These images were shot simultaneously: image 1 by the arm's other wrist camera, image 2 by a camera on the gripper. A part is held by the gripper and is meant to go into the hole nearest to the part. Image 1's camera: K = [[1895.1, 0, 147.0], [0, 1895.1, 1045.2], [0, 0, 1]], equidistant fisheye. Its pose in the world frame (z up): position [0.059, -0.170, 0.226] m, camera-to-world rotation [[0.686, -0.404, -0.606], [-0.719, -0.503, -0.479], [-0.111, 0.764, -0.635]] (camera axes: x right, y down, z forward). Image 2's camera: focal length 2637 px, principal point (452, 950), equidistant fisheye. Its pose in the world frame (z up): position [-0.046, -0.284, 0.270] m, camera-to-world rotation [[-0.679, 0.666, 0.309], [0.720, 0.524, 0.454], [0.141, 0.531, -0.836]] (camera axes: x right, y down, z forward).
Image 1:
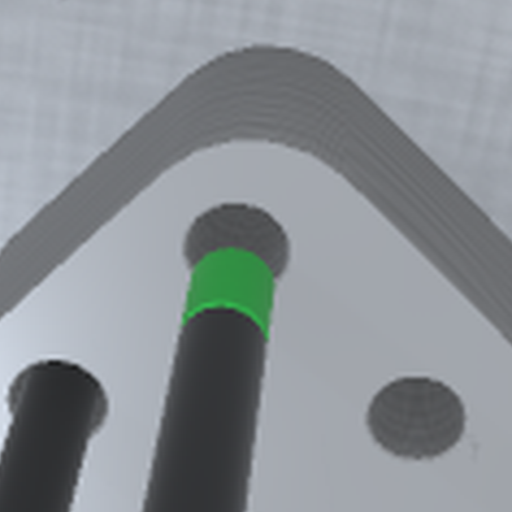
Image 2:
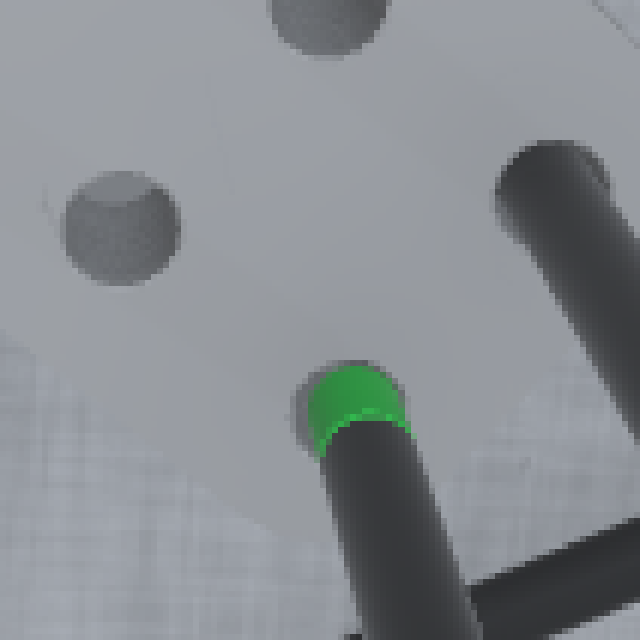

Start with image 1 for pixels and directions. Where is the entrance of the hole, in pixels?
(237, 250)
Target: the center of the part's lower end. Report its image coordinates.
(233, 280)
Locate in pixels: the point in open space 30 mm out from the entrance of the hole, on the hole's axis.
(208, 416)
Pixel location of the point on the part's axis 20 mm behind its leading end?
(214, 389)
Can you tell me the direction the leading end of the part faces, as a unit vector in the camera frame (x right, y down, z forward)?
[0.11, -0.76, 0.64]
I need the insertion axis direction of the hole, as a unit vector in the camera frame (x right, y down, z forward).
[0.11, -0.76, 0.64]
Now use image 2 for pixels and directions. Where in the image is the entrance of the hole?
(348, 415)
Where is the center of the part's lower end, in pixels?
(352, 406)
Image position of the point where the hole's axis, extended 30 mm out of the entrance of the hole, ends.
(392, 564)
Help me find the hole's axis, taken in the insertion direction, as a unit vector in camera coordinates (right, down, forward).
[-0.14, -0.53, 0.84]
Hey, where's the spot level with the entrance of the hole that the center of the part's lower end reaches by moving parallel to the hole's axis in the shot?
(349, 395)
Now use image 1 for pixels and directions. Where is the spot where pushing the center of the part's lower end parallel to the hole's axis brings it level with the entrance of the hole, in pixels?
(235, 267)
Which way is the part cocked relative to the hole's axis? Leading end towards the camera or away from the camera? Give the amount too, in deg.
0°
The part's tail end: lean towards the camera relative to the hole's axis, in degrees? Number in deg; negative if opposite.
0
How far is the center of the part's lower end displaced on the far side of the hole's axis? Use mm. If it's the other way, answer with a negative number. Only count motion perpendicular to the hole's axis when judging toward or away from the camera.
1.8
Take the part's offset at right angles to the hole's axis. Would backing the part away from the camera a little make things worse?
Yes
